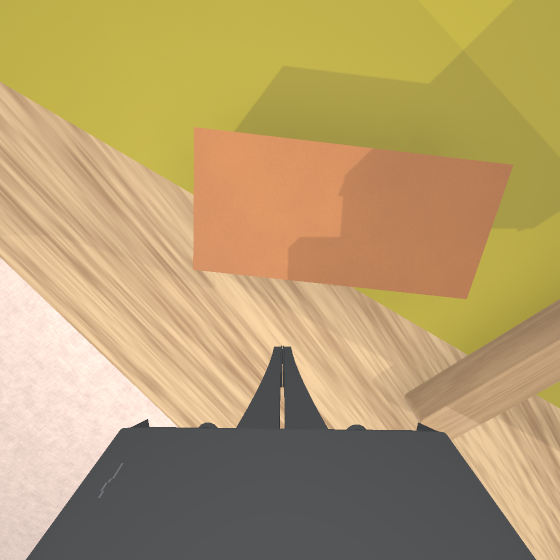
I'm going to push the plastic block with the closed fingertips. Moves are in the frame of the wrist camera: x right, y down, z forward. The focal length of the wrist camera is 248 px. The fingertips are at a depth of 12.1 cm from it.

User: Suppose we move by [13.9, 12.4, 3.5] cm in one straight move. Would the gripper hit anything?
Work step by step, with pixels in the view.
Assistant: Path of the gripper's tip: [282, 352] to [502, 533]
Height above the table: 3.5 cm to 3.5 cm
Nothing is in the way.
Answer: No
